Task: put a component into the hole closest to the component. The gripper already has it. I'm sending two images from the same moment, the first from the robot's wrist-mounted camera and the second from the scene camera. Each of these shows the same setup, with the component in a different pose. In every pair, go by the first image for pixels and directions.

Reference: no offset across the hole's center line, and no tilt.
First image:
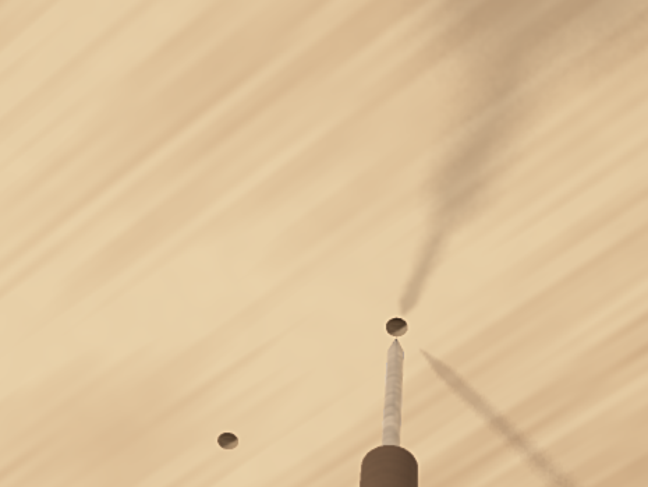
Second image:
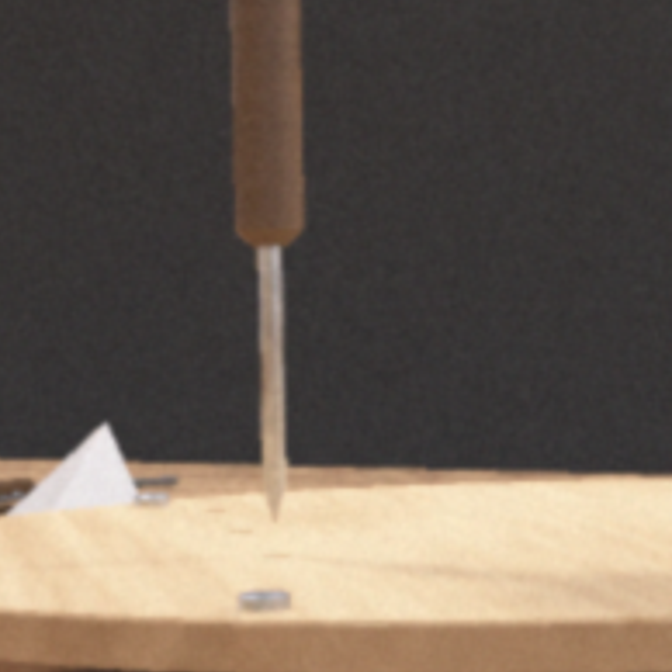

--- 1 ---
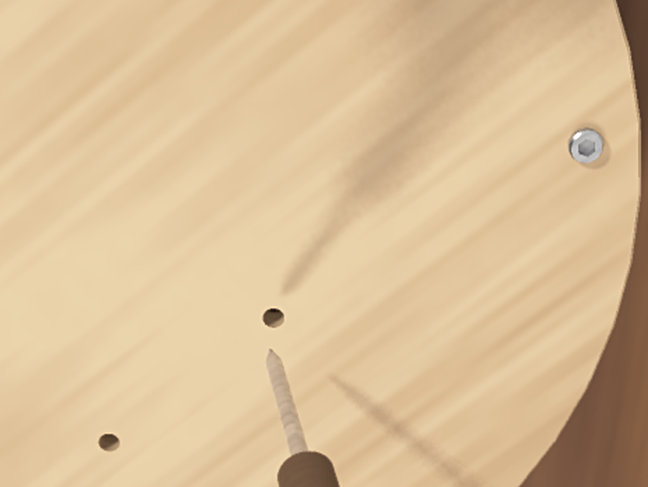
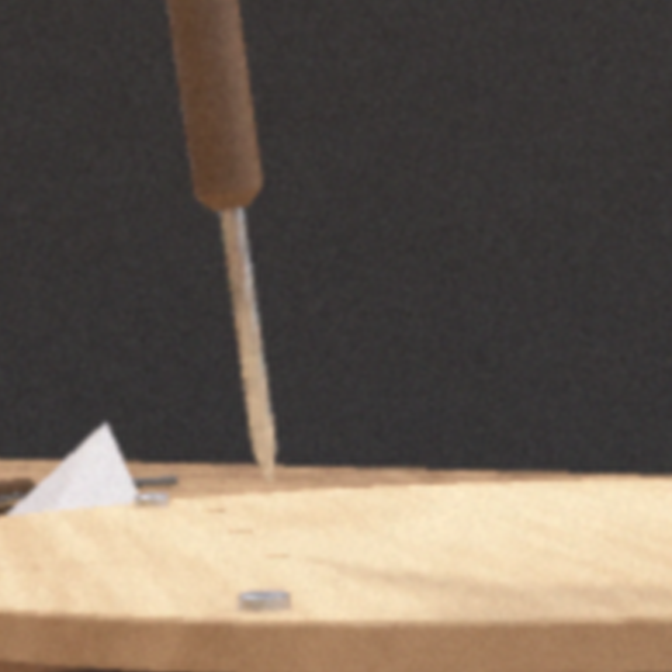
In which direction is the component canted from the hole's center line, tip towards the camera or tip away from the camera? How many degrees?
towards, 1°

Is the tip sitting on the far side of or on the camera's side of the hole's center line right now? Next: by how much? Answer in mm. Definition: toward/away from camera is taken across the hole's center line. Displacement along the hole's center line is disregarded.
far side, 1 mm

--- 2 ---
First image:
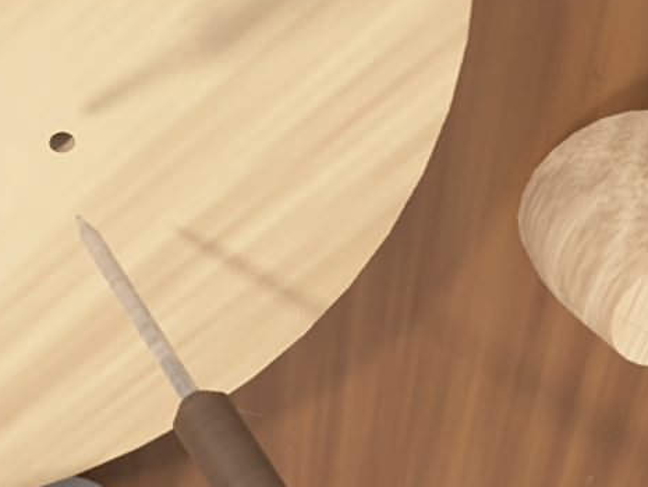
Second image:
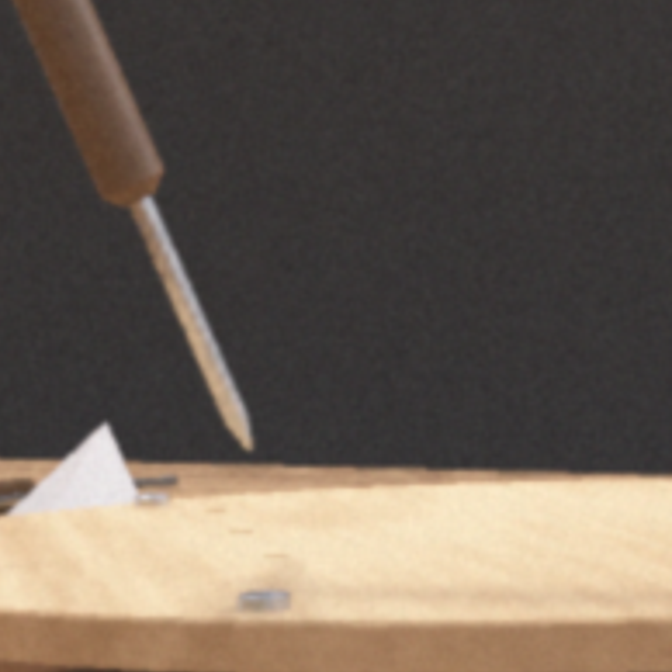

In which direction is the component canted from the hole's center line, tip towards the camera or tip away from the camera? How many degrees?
towards, 16°

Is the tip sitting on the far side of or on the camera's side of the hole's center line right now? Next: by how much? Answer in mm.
far side, 3 mm

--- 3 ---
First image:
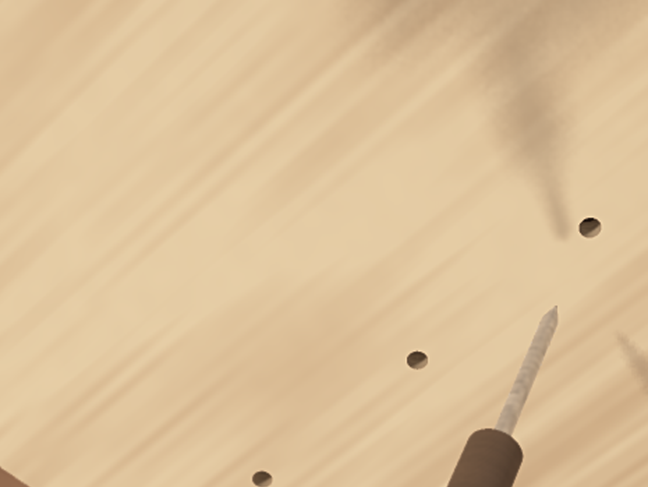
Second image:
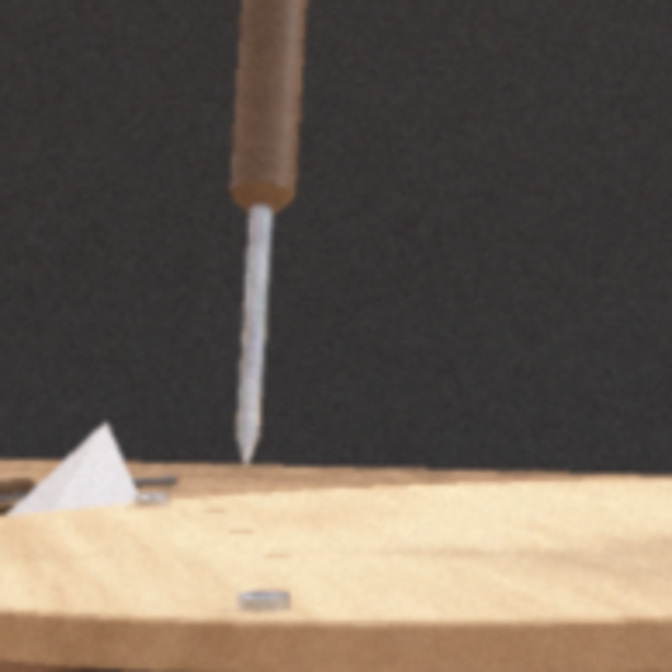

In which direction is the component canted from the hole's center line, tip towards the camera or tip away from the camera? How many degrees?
towards, 3°

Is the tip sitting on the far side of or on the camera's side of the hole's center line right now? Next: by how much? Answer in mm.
far side, 6 mm

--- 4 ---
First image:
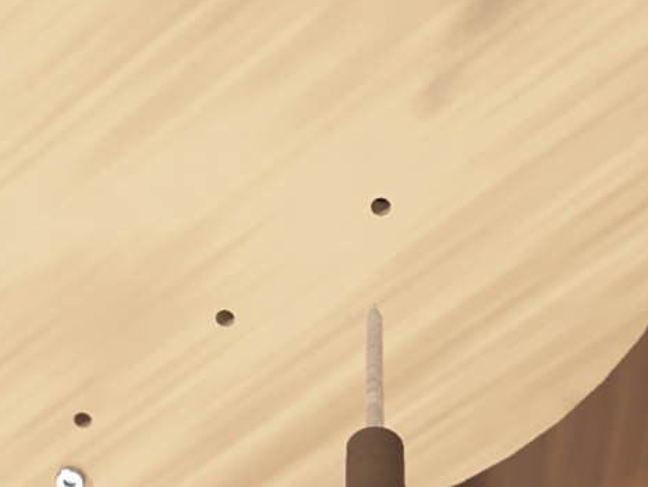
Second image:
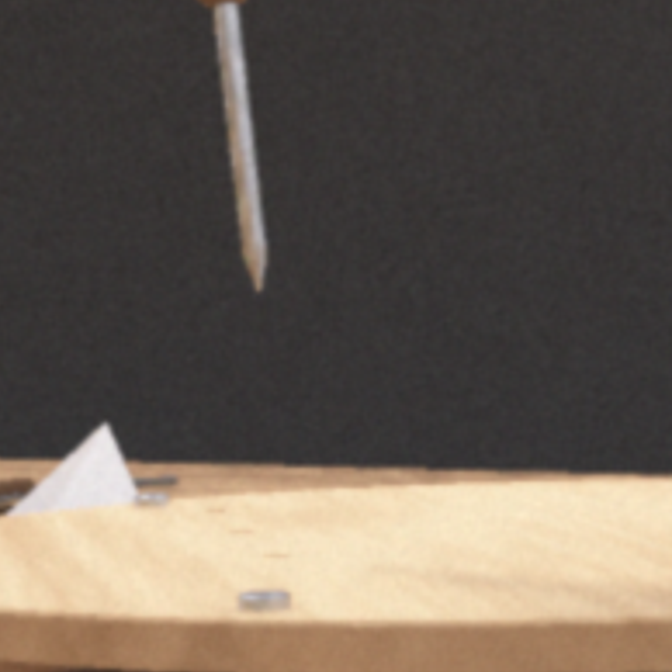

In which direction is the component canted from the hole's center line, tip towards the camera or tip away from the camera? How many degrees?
towards, 5°

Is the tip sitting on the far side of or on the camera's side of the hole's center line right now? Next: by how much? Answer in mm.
far side, 1 mm

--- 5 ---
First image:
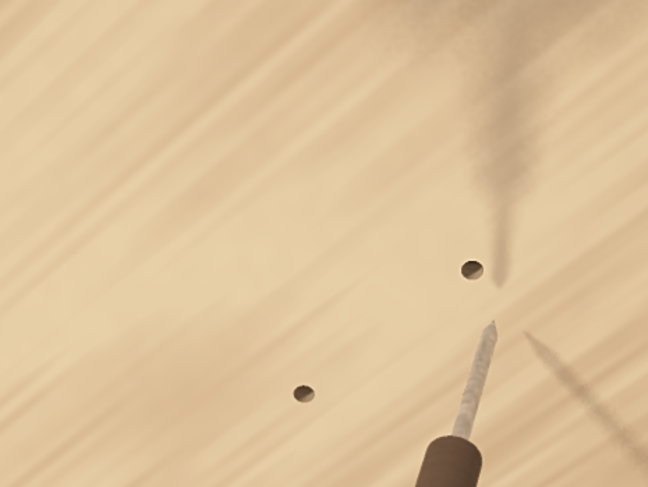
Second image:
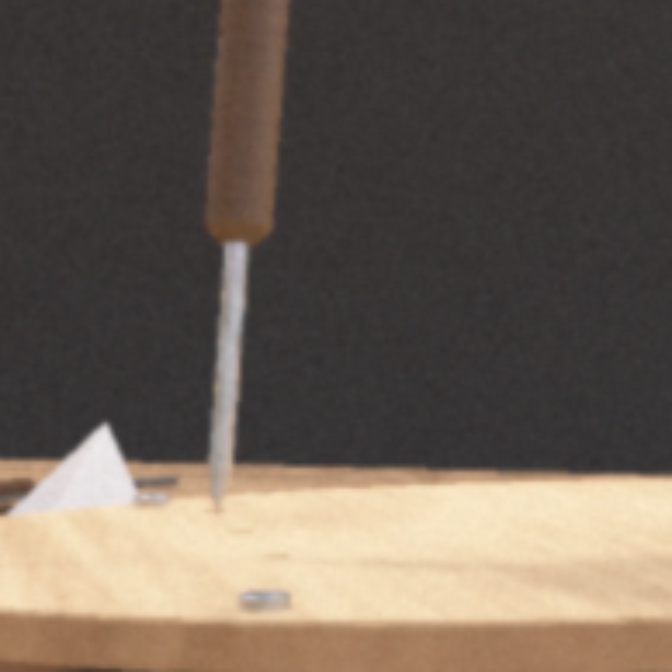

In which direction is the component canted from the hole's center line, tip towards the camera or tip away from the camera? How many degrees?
0°

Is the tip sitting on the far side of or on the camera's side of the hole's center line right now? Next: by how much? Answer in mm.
far side, 5 mm
